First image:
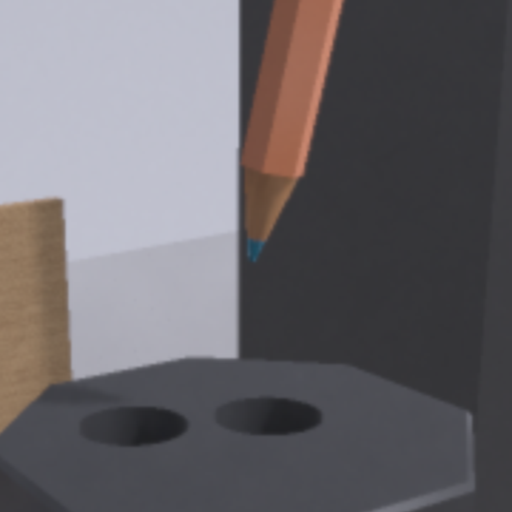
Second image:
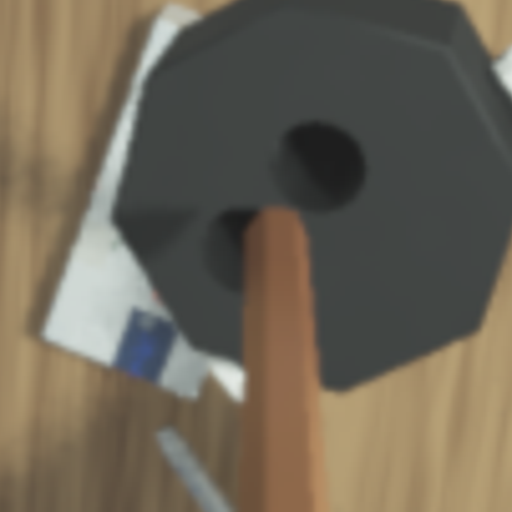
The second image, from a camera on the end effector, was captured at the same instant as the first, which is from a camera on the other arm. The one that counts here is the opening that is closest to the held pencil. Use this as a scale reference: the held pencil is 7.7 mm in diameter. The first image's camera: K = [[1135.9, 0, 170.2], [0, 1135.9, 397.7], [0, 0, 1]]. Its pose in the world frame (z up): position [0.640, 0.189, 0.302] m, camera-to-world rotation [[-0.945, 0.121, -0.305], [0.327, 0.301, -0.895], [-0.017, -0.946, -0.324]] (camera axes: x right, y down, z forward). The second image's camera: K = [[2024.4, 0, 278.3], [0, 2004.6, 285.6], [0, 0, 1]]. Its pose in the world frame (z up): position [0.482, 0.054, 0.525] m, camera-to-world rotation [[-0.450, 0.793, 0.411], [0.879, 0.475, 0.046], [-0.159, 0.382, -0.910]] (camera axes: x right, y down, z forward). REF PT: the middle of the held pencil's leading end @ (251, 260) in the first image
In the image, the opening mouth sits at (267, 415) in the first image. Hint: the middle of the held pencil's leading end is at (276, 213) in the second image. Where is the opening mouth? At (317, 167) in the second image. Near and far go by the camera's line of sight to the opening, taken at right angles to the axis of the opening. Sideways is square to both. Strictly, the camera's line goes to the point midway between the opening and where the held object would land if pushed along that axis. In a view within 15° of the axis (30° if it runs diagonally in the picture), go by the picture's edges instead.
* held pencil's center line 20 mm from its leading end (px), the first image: (287, 95)
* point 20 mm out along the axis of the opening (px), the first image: (269, 260)
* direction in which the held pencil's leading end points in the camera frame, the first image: [-0.19, 0.92, 0.34]
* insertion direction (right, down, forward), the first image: [0.02, 0.94, 0.33]
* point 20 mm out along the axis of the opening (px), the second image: (297, 216)
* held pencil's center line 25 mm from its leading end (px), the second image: (277, 260)
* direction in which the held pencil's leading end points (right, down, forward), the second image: [-0.01, -0.27, 0.96]
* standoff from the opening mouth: 19.5 mm
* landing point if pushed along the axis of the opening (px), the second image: (297, 165)
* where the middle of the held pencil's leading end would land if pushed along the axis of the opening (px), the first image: (250, 410)

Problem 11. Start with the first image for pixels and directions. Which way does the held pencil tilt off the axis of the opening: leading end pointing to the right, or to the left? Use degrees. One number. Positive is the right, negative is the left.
-12

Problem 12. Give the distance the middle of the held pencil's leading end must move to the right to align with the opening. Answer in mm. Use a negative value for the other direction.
2.2

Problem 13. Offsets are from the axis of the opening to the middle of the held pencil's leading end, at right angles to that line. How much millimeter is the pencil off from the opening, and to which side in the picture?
2.2 mm to the left

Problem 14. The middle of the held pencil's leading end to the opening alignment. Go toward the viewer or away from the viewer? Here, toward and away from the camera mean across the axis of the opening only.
toward

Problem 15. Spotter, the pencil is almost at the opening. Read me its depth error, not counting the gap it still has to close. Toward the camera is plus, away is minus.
-2.0 mm

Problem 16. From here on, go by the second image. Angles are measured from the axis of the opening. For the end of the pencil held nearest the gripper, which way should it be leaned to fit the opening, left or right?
left
